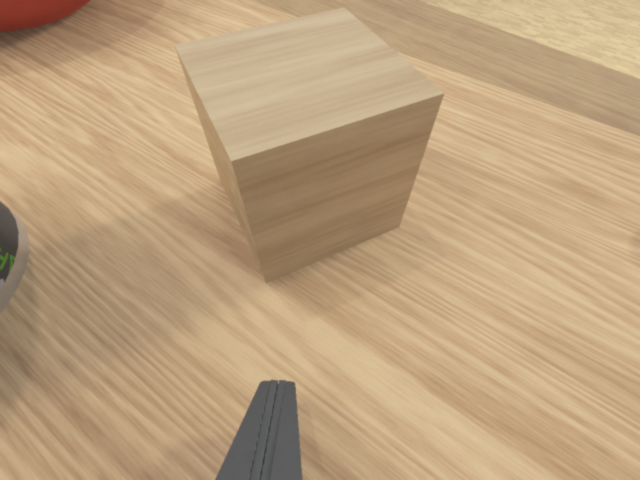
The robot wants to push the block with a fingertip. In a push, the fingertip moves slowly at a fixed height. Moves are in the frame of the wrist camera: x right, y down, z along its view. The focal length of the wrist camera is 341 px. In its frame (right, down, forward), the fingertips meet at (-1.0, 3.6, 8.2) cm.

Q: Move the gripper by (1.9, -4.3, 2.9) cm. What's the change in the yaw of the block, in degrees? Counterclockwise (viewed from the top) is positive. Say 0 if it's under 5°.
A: 14
